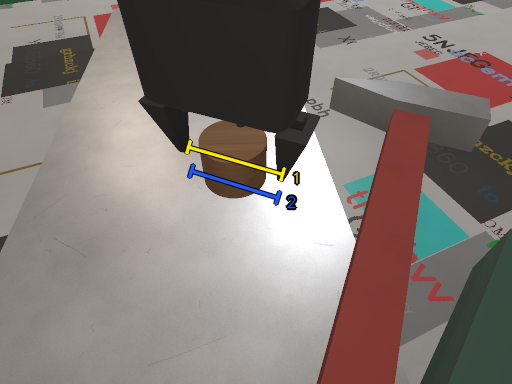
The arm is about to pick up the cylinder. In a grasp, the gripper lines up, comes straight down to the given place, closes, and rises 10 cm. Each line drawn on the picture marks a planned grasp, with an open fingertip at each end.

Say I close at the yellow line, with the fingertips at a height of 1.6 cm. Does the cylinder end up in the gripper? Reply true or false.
true

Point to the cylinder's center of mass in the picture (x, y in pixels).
(234, 158)
